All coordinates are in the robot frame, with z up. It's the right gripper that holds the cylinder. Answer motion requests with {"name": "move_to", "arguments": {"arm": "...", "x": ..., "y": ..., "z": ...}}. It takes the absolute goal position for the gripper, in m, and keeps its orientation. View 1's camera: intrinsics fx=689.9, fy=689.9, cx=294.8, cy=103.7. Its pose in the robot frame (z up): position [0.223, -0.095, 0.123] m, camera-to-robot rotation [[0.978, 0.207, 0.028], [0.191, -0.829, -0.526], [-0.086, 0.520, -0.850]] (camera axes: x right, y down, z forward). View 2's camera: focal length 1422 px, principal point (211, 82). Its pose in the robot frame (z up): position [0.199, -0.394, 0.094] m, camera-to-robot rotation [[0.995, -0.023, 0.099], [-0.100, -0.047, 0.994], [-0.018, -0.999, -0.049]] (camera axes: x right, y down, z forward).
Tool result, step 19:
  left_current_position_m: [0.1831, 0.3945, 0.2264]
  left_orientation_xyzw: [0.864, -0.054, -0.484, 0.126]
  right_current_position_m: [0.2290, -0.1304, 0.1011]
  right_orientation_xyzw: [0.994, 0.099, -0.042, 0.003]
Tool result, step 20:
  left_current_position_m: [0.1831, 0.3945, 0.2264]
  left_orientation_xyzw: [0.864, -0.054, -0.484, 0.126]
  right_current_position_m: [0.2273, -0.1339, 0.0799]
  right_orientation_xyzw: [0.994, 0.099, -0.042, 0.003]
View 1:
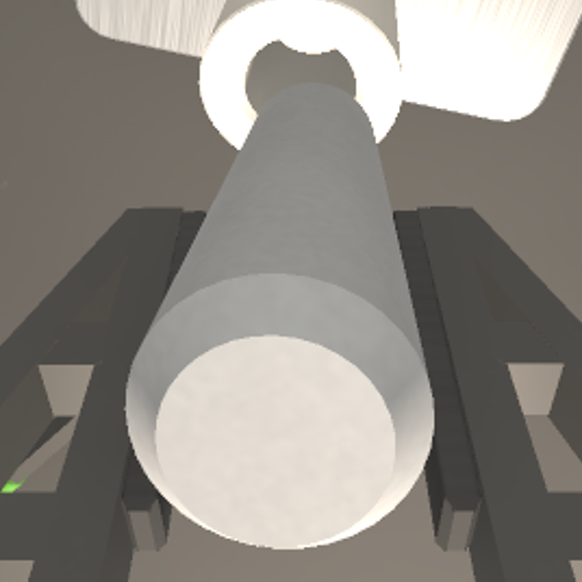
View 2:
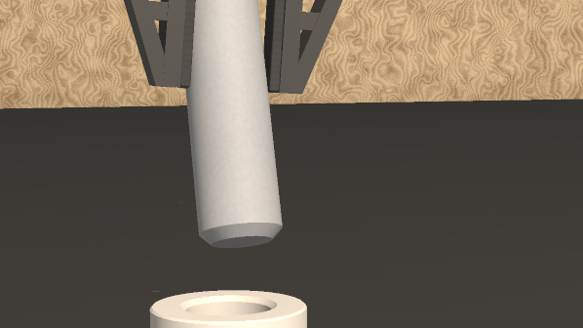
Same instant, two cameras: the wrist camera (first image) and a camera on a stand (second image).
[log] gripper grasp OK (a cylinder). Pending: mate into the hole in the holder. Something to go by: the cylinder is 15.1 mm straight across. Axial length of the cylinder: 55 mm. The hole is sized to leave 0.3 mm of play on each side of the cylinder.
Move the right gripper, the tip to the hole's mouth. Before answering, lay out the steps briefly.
Now at [0.2273, -0.1339, 0.0799]
Move by [-0.0026, -0.0001, -0.0112]
x: 0.2273 - 0.0026 = 0.2247
y: -0.1339 - 0.0001 = -0.1340
z: 0.0799 - 0.0112 = 0.0687
So: {"name": "move_to", "arguments": {"arm": "right", "x": 0.2247, "y": -0.1340, "z": 0.0687}}
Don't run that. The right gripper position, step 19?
[0.2290, -0.1304, 0.1011]
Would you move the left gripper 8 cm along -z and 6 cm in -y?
{"name": "move_to", "arguments": {"arm": "left", "x": 0.1831, "y": 0.3345, "z": 0.1464}}
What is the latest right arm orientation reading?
[0.994, 0.099, -0.042, 0.003]
